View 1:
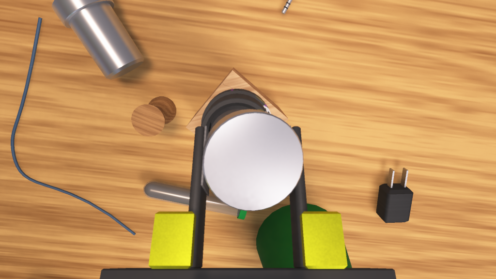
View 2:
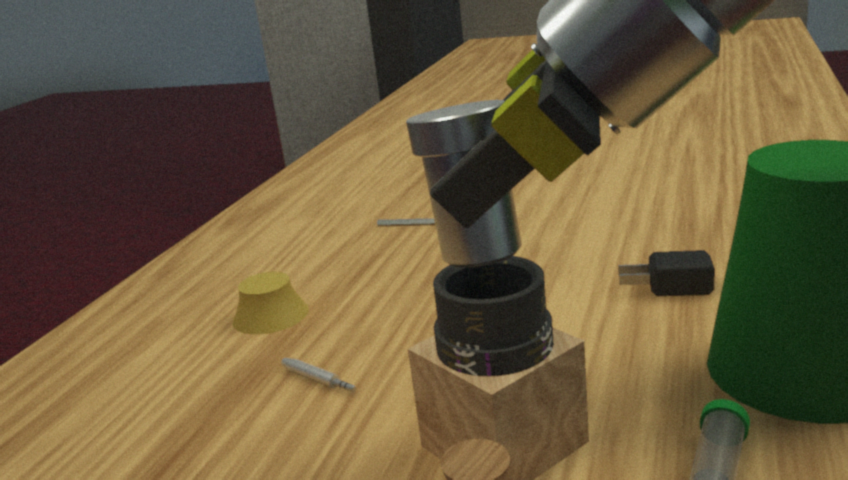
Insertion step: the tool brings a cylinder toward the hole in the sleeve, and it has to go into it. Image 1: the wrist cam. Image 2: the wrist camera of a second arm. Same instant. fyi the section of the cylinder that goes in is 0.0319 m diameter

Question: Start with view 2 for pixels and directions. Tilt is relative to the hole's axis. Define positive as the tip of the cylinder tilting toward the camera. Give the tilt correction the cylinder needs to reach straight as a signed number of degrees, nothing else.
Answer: -7.3
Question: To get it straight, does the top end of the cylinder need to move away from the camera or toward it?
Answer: Toward
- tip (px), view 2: [482, 255]
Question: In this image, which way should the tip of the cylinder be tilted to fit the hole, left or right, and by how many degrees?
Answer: Left, 4.9 degrees
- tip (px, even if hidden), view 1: [237, 136]
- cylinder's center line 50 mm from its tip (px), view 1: [251, 158]
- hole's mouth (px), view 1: [237, 134]
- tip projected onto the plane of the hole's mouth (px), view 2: [484, 276]
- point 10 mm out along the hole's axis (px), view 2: [485, 253]
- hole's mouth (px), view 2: [488, 276]
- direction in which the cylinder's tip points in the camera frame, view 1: [-0.15, -0.18, 0.97]
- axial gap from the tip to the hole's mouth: 9.4 mm
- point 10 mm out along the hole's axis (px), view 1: [237, 139]
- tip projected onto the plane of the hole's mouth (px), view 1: [237, 132]
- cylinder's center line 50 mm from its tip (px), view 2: [459, 130]
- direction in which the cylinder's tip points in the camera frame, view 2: [0.20, 0.95, 0.25]
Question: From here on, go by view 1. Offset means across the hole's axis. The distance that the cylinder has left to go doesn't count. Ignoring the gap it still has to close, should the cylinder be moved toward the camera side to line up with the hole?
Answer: No
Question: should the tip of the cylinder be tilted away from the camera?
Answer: no
